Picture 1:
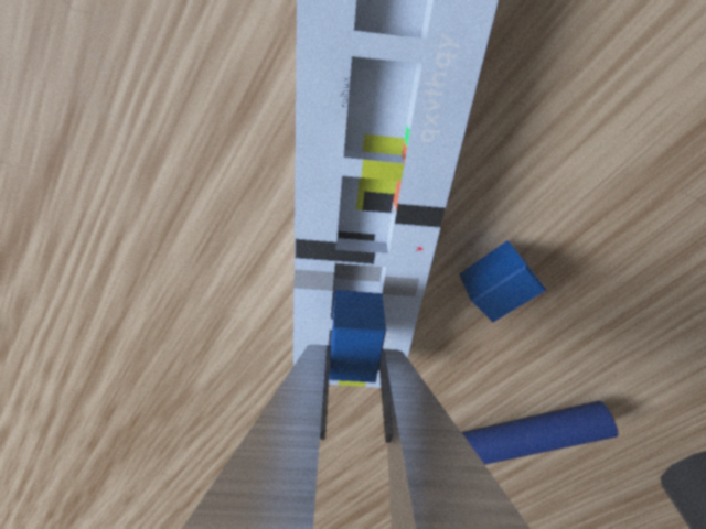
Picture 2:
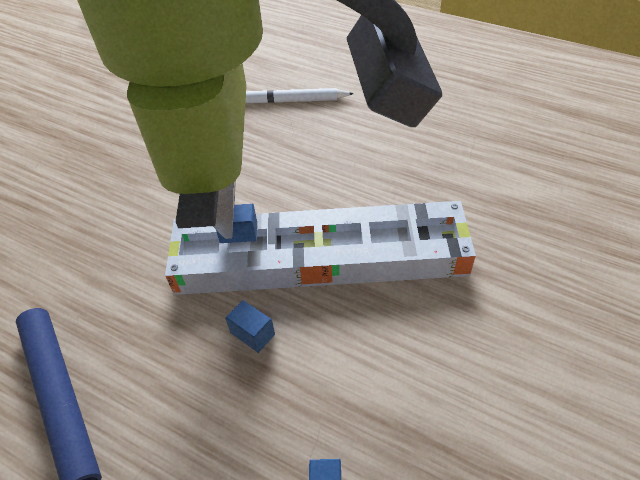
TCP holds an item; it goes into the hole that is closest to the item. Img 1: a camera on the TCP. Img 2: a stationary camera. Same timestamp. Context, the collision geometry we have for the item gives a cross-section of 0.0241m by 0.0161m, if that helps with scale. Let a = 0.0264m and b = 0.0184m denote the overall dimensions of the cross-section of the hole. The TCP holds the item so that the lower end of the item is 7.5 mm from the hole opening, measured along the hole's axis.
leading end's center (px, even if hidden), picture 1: [355, 316]
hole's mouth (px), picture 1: [356, 294]
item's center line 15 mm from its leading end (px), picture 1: [355, 346]
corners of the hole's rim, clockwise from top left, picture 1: [334, 262], [386, 266], [376, 322], [330, 319]
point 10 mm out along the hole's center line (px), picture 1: [357, 311]
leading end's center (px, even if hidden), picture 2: [239, 233]
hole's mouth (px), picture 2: [247, 240]
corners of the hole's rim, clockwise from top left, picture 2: [228, 231], [267, 228], [266, 250], [226, 252]
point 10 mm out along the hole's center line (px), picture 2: [245, 230]
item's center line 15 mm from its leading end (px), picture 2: [235, 218]
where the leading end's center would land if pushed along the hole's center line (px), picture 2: [240, 240]
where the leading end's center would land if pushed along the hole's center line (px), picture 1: [355, 303]
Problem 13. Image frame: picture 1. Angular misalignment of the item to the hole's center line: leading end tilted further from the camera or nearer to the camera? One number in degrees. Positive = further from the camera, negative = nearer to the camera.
0
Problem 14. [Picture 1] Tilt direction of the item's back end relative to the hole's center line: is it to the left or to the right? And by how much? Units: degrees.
0°
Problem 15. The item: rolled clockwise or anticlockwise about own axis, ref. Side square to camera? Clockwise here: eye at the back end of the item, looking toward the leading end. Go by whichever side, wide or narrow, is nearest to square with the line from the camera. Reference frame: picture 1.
clockwise
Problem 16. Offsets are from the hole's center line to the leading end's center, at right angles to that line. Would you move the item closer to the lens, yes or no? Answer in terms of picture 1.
Yes
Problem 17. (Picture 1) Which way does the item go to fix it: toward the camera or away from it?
Toward the camera, 4 mm.
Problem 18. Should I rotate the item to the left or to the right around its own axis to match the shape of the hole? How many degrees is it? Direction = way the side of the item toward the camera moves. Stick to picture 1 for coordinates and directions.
0°
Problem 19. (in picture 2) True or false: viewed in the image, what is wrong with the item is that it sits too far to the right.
False
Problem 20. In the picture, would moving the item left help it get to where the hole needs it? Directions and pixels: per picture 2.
No
